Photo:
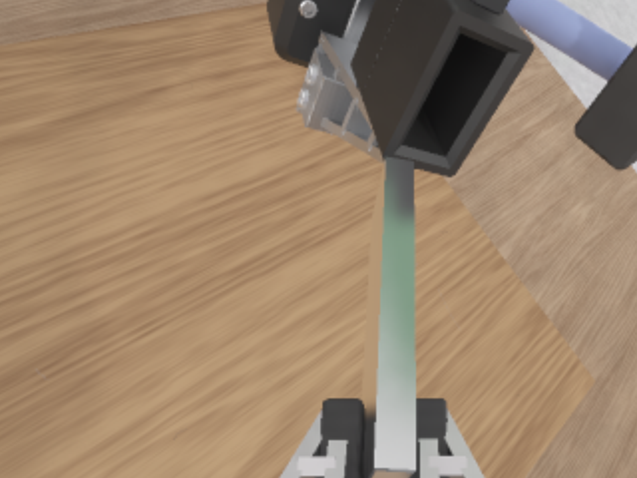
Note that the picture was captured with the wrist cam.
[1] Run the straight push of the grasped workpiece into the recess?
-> Not yet. Tilt the grasped workpiece's back end 14.6° right, pivoting on its tip. Roll it 14.9° clockwise, as seen from its back end. Shift the grasped workpiece 20.3 mm right and 13.1 mm closer to the camera. Then slide it straight in.
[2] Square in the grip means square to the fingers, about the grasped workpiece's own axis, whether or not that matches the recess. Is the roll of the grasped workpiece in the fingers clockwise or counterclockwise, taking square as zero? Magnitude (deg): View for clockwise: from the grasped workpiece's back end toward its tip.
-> 12.4° clockwise
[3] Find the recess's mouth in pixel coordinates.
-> [454, 105]
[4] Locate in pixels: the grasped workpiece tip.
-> [391, 191]
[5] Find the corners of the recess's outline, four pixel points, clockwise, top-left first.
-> [462, 37], [510, 57], [447, 161], [403, 149]
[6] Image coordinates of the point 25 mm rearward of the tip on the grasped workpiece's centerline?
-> [389, 278]
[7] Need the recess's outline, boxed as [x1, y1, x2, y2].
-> [403, 37, 510, 161]
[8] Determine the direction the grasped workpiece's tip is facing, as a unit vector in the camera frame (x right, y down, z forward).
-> [-0.01, -0.84, 0.54]
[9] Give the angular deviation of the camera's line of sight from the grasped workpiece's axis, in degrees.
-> 45.3
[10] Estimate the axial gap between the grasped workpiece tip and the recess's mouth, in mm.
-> 1.9
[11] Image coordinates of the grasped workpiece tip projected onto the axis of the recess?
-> [457, 110]
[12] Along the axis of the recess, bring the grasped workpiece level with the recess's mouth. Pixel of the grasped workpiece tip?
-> [389, 186]
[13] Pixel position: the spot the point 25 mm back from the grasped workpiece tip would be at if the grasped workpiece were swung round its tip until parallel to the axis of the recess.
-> [418, 271]
